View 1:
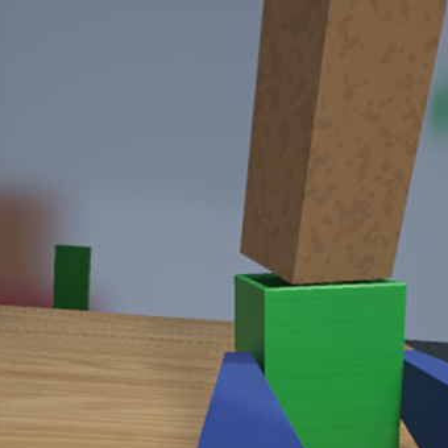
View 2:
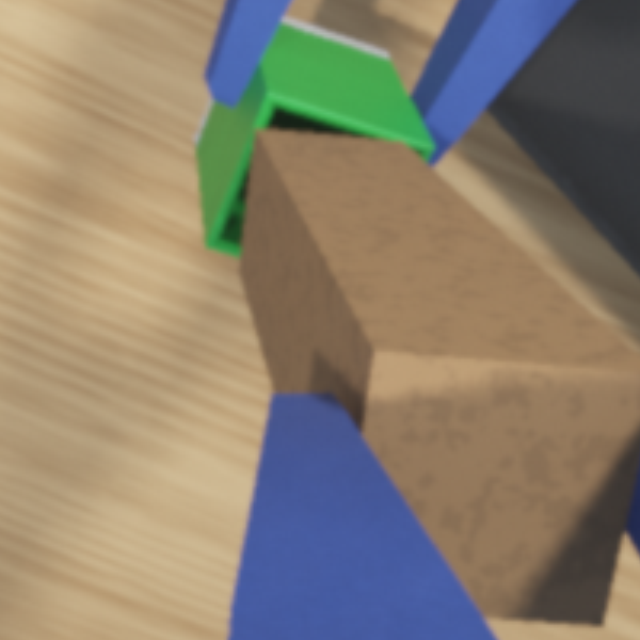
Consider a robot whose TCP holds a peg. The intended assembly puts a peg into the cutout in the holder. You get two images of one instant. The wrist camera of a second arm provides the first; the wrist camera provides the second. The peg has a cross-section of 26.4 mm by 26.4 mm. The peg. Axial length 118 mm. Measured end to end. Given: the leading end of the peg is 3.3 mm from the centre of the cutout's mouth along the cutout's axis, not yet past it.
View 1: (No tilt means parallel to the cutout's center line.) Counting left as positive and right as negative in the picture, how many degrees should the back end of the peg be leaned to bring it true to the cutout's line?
7°
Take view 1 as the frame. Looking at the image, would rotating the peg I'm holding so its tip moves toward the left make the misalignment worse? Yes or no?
Yes
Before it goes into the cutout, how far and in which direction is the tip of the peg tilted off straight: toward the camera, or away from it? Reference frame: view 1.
10° away from the camera
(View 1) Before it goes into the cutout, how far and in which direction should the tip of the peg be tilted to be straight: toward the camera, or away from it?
10° toward the camera
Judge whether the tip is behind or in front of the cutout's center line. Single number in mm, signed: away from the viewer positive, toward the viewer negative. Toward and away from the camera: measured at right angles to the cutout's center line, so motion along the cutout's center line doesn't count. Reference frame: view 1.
0.1
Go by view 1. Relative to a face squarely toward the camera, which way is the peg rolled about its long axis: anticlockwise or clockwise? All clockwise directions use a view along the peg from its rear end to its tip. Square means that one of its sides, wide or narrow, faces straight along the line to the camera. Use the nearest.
anticlockwise
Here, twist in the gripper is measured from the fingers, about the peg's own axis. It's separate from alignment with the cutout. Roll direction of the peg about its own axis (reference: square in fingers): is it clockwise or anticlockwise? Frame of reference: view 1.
clockwise
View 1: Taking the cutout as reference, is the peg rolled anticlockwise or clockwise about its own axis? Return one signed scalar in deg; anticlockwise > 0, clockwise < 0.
14
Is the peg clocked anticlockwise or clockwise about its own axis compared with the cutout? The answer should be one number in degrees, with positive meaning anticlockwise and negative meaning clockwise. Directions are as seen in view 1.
14
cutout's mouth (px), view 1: (311, 278)
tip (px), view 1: (311, 264)
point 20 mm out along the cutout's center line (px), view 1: (312, 194)
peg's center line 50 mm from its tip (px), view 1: (344, 36)
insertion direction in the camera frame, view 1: [0.03, 0.98, 0.18]
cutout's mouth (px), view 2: (317, 199)
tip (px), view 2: (319, 207)
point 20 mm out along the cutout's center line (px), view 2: (331, 249)
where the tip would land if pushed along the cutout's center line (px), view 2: (317, 200)
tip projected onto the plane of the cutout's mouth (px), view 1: (311, 278)
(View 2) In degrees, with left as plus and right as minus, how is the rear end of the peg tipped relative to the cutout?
-4°
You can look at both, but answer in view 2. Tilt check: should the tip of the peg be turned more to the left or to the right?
right
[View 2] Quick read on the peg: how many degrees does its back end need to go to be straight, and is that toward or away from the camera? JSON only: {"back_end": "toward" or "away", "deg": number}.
{"back_end": "away", "deg": 11}
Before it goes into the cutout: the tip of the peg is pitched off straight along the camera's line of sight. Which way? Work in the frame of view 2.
Away from the lens
